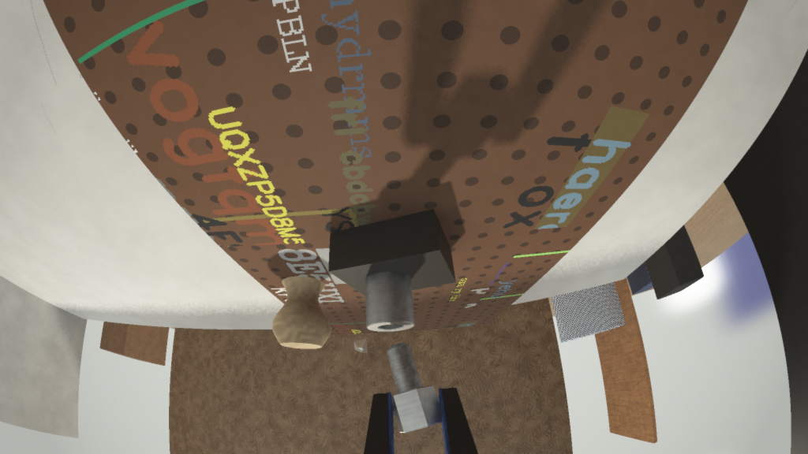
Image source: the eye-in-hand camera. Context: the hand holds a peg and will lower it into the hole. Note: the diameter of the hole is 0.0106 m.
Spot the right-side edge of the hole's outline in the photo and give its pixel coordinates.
(403, 326)
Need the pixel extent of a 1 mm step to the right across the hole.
2.3
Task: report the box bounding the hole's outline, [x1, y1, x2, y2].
[378, 324, 403, 329]
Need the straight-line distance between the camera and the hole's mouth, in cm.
13.2 cm
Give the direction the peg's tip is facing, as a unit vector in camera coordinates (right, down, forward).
[-0.27, -0.77, 0.58]
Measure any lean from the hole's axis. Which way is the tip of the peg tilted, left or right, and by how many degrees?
Left, 11 degrees
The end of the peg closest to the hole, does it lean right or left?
It leans left.
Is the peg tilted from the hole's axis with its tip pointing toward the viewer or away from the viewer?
away
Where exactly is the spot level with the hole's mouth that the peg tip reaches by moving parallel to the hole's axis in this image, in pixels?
(396, 327)
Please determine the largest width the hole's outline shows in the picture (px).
25 px
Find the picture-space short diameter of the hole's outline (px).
5 px
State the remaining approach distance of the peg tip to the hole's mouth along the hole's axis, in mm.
8.1 mm
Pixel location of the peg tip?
(397, 345)
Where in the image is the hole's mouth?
(390, 327)
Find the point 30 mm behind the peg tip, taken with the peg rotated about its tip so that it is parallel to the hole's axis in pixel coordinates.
(402, 414)
